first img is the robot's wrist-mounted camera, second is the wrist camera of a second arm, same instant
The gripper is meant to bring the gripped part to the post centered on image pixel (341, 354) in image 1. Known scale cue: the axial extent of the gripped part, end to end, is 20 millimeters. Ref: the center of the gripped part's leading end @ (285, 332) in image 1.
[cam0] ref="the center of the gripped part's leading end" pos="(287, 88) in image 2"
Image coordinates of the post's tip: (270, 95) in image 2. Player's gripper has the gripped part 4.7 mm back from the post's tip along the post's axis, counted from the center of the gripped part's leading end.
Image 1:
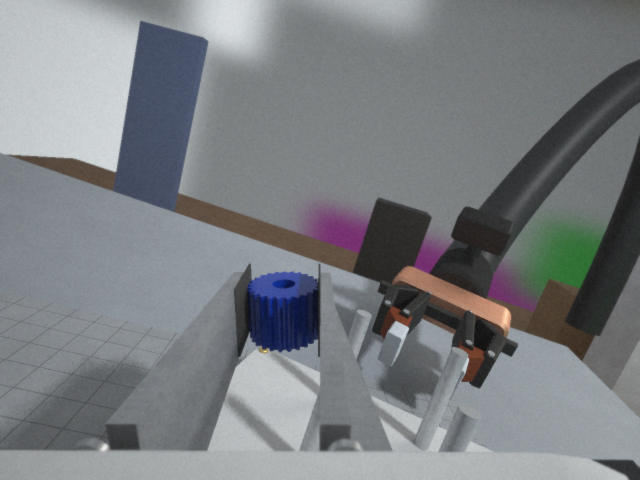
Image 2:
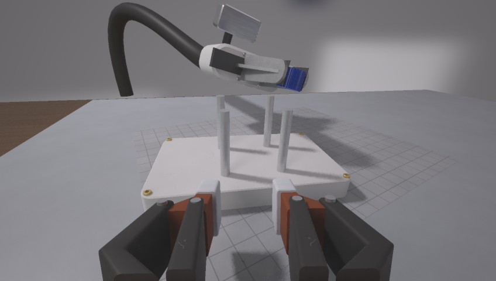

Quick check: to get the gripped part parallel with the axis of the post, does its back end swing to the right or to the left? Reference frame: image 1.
Right
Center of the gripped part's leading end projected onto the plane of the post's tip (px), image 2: (287, 93)
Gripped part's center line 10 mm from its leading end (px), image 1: (284, 308)
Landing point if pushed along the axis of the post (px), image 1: (282, 343)

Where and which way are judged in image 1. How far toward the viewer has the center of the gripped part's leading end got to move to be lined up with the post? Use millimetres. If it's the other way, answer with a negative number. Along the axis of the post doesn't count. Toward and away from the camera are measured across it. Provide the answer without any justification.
-6.5

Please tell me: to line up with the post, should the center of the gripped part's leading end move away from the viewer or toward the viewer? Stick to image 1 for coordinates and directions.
Away
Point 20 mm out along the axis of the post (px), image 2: (272, 74)

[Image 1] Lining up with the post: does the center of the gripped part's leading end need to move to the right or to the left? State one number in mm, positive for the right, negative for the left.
23.3

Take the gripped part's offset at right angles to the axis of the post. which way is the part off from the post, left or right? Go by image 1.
left

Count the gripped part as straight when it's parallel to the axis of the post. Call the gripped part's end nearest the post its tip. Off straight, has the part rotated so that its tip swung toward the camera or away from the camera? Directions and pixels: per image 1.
Away from the camera

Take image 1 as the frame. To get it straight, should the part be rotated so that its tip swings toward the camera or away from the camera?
Toward the camera
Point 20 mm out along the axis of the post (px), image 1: (356, 309)

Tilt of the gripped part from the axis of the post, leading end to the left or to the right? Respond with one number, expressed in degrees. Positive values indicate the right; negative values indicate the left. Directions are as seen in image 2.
-11.4

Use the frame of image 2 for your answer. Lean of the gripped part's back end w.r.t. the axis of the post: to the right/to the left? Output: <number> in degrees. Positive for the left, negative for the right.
-11.4

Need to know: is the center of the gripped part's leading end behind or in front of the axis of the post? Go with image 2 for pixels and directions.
Behind

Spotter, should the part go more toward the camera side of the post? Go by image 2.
Yes
